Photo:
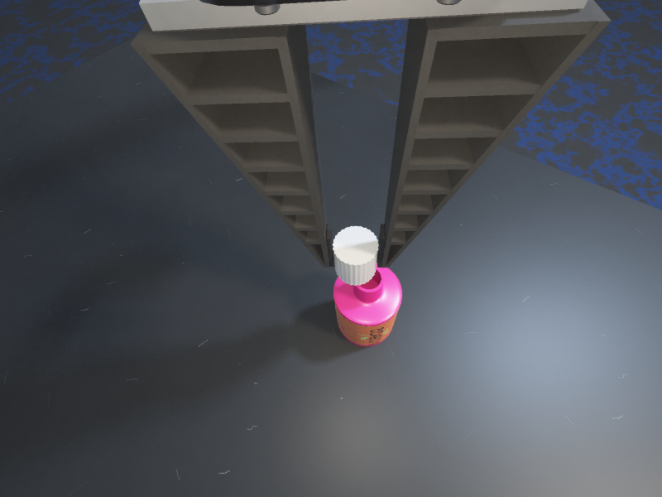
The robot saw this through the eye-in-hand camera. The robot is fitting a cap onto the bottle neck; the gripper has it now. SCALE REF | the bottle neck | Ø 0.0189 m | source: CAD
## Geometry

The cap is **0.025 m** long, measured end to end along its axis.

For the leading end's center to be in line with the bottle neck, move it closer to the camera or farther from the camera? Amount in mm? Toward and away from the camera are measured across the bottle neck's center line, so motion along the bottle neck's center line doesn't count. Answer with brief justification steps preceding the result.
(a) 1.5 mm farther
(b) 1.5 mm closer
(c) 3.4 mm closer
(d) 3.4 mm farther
Leading end at [355, 266], bottle neck at [368, 277]
Gap along the axis ≈ 10.8 mm
Pushed straight on, it lands at [355, 274]
Its miss has a component of 2.2 px farther from the camera
Scale that way ≈ 1.46 px/mm
Offset = 2.2 / 1.46 = 1.5 mm
Answer: b
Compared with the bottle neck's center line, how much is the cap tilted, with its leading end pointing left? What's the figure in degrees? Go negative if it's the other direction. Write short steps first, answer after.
Leading end at [355, 266]
20 mm back along its center line: [355, 249]
If it were straight, that would be at [355, 249]
The difference has a component of 0.0 px right
At about 1.86 px/mm, that's 0.0 / 1.86 = 0.0 mm
Its tail end leans asin(0.0 / 20) = 0° that way
Answer: 0
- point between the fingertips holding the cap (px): [355, 260]
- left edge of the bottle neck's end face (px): [353, 277]
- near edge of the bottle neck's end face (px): [368, 292]
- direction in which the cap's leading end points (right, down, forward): [0.07, 0.51, 0.86]
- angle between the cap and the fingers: 0°
